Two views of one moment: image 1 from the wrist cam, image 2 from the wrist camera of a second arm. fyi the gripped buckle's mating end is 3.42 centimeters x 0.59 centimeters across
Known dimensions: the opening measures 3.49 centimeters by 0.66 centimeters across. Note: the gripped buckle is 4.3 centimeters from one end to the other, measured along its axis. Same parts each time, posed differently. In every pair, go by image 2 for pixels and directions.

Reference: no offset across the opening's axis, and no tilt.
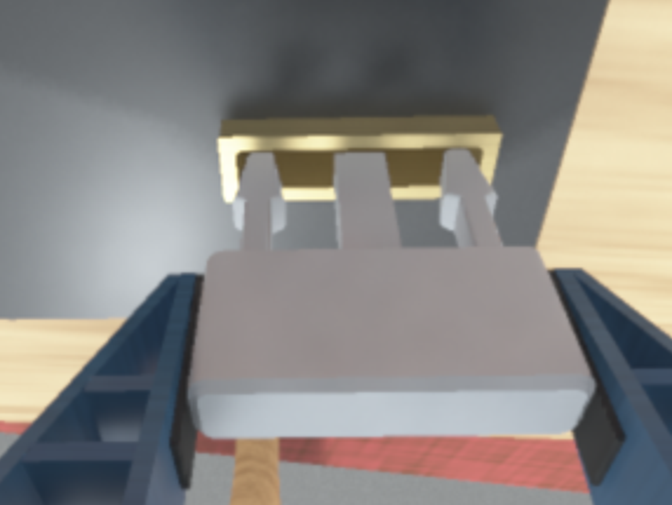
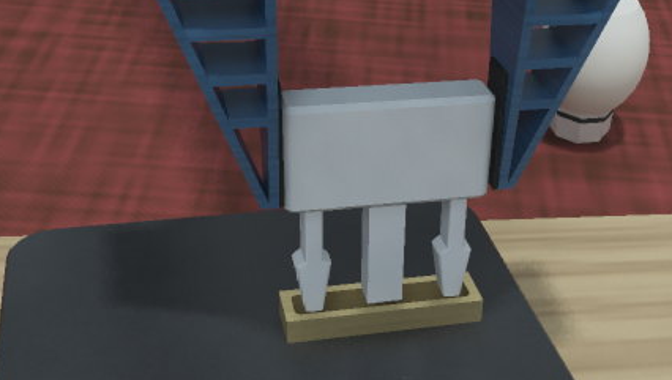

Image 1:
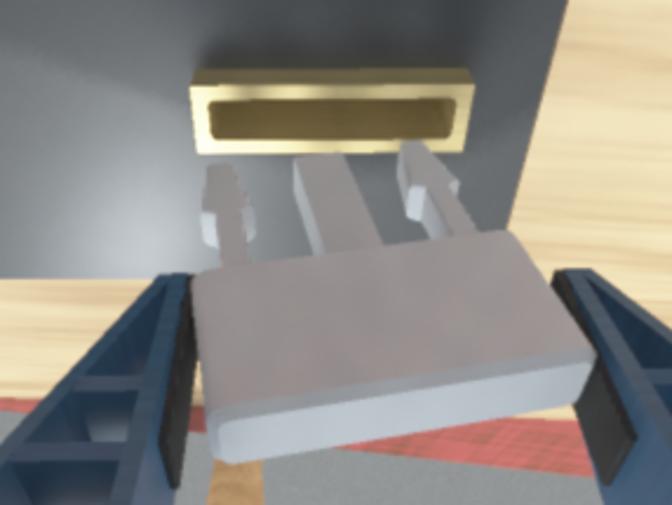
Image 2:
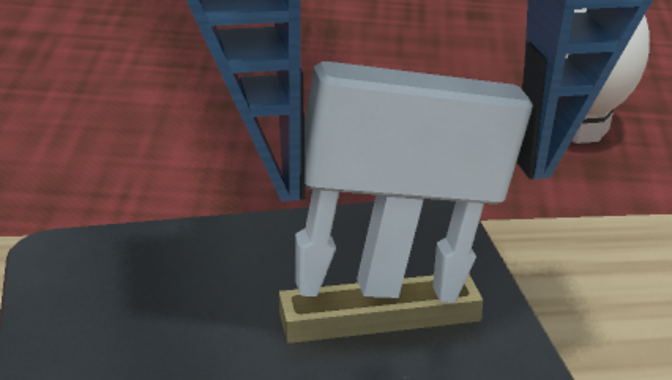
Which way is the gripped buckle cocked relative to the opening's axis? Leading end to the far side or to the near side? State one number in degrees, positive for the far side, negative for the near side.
-2

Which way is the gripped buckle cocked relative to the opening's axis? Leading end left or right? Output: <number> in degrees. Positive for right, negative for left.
-10

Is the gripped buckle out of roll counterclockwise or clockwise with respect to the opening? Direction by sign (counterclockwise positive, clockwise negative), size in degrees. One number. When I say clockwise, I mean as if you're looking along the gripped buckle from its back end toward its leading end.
1

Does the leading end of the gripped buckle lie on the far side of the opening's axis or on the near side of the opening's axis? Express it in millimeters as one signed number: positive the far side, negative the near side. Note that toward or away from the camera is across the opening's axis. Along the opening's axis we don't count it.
-5

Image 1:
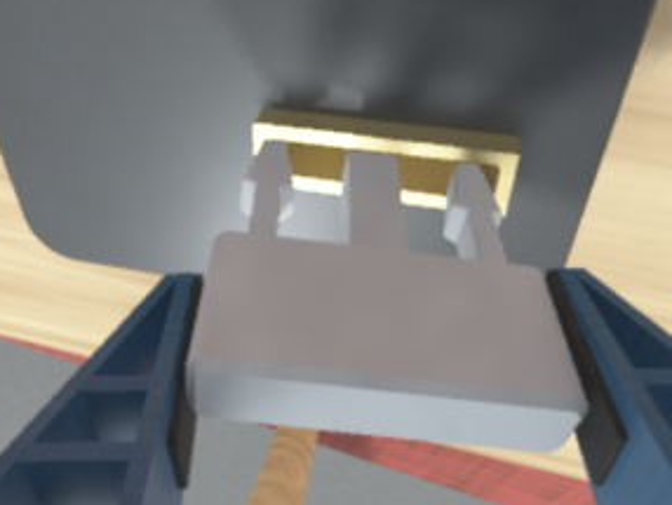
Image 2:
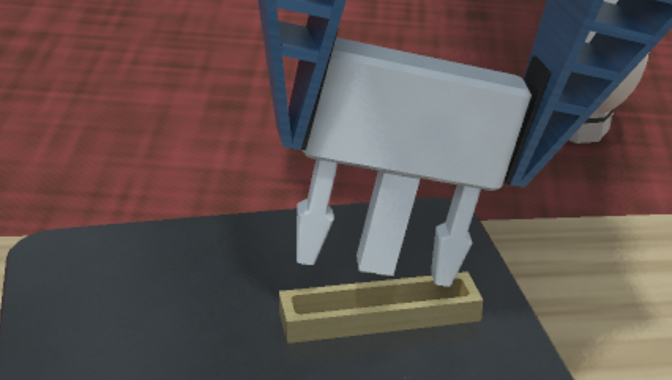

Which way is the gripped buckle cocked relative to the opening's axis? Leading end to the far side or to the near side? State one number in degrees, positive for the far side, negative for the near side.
-3

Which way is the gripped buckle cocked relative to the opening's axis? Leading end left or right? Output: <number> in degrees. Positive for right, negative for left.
-12

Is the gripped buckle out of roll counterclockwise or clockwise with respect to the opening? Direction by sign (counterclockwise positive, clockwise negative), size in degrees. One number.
-8

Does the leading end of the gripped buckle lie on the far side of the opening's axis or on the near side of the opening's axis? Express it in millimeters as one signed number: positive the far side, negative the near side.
3

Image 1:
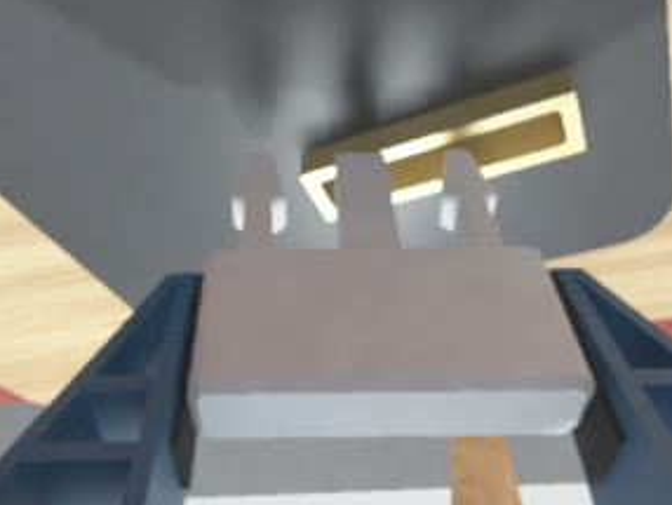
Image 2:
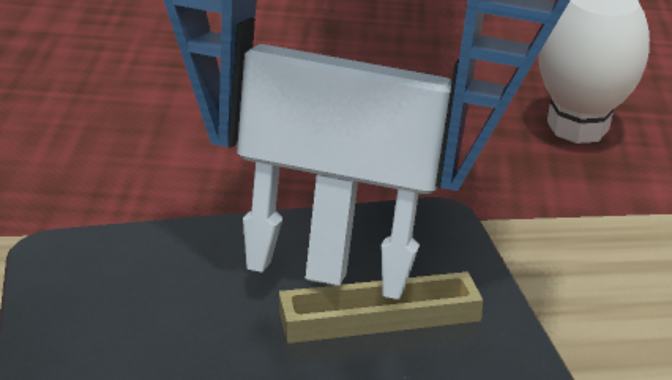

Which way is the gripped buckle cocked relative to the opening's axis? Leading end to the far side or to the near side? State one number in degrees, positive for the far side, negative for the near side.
-10

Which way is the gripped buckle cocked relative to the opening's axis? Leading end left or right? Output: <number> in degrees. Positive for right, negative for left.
-6

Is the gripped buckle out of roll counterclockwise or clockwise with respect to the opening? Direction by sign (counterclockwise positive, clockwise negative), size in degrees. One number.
-25

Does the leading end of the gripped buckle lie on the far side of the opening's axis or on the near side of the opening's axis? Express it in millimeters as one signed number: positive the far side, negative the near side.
3

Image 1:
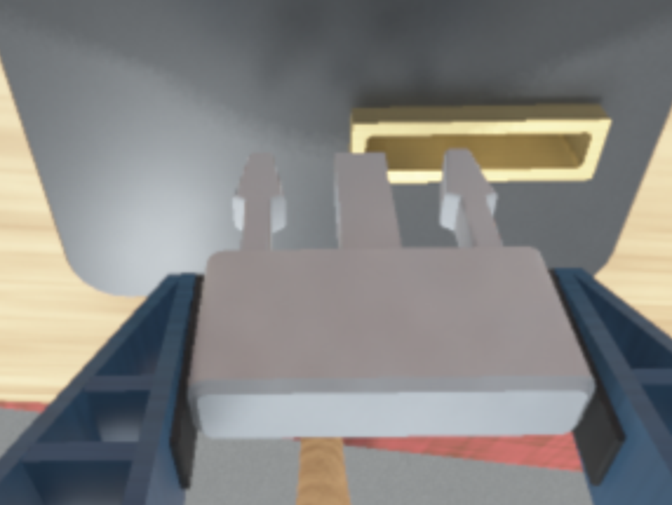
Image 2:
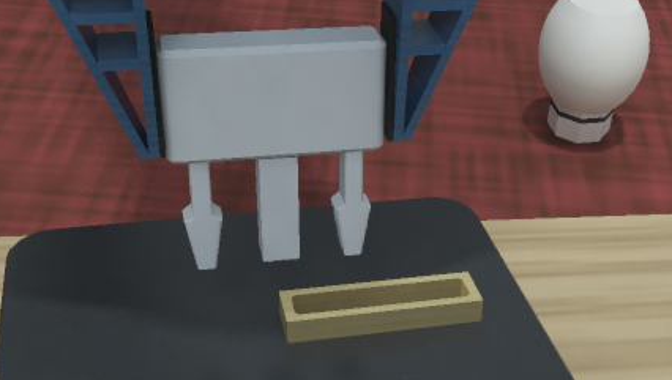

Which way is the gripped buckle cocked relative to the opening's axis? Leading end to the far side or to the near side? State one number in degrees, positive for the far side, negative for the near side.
0

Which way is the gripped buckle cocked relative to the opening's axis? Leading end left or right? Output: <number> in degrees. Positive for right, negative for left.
0

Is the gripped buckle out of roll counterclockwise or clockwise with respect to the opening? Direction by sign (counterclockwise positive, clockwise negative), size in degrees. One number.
0

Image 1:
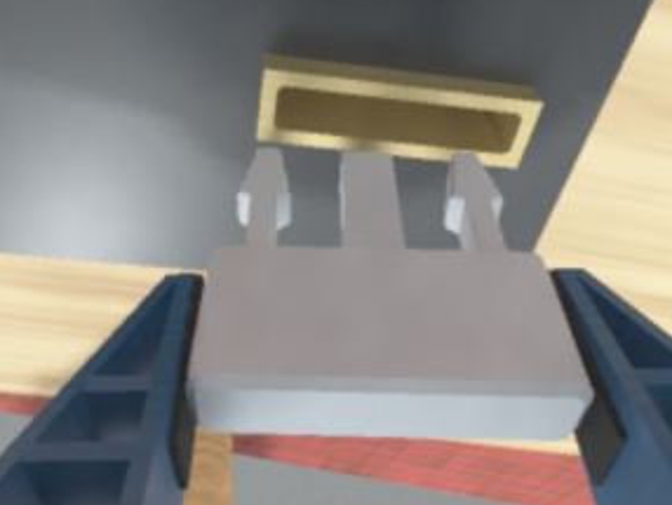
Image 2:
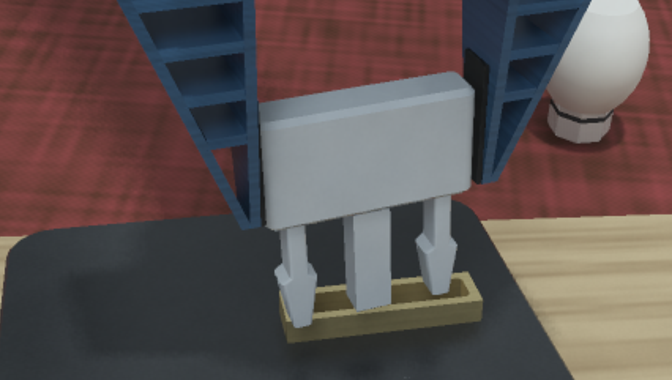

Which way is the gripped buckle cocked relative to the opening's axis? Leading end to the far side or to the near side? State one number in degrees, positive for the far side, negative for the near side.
3

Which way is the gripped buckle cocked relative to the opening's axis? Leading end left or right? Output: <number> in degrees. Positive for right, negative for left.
2

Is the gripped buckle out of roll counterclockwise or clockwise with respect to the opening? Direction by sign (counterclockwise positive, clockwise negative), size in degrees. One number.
7

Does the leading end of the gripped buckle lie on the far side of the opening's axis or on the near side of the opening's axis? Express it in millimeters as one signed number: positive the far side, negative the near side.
-7
